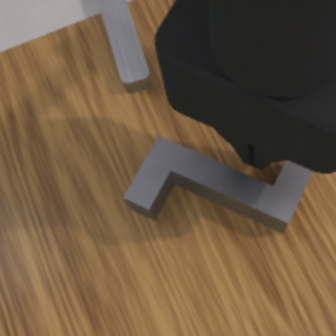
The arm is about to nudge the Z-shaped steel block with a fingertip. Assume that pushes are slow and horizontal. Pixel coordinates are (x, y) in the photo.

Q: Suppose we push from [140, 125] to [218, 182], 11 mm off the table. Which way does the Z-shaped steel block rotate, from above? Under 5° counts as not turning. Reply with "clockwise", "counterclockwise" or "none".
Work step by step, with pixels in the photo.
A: In the photo, it goes mostly right.
The center of mass is at [221, 185].
The push's line passes through the center of mass.
Pushing right, through the center of mass, slides it with almost no turn.
Answer: none
